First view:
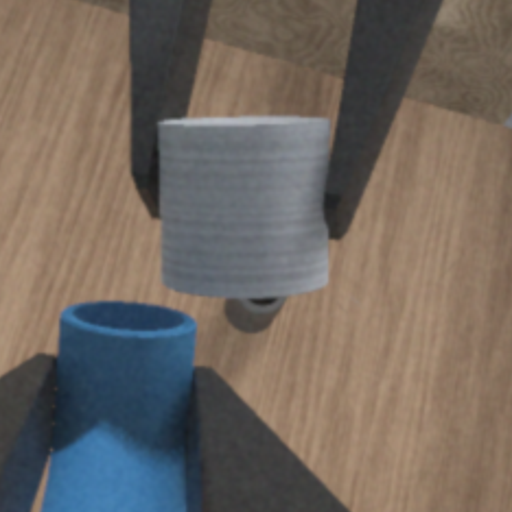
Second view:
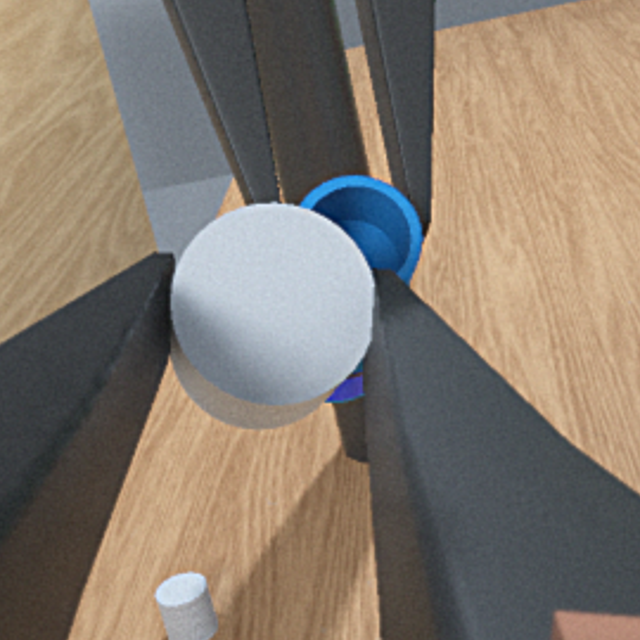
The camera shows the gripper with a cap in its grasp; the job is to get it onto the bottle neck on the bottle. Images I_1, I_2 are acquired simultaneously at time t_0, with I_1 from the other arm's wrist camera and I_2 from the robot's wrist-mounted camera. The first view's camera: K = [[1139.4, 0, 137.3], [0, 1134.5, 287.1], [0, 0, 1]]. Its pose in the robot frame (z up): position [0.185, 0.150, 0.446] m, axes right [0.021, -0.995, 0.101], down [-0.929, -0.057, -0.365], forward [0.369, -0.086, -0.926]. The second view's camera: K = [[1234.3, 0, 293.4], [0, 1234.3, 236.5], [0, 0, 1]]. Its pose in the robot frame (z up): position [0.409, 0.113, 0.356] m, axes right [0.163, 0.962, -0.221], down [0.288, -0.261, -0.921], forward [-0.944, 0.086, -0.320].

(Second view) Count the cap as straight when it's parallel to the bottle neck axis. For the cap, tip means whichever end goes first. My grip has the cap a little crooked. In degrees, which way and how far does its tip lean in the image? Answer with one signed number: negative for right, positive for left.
5.6°
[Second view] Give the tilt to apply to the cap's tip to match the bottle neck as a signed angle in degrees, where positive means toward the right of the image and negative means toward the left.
+5.6°
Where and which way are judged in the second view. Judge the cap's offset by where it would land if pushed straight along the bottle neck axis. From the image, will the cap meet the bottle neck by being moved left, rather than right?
No
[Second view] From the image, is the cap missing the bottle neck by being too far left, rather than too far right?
Yes
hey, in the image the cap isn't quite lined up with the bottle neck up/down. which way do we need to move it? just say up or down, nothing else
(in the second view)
up
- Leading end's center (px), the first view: (244, 282)
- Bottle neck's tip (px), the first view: (128, 316)
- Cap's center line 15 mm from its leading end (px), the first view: (243, 183)
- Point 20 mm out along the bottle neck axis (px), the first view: (139, 175)
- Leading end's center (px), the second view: (258, 340)
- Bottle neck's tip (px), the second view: (356, 237)
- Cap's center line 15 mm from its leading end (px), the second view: (267, 317)
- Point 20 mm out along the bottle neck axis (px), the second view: (365, 194)
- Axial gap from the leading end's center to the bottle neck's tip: 3.4 mm
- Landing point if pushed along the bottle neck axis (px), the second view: (258, 345)
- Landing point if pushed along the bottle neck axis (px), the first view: (242, 304)
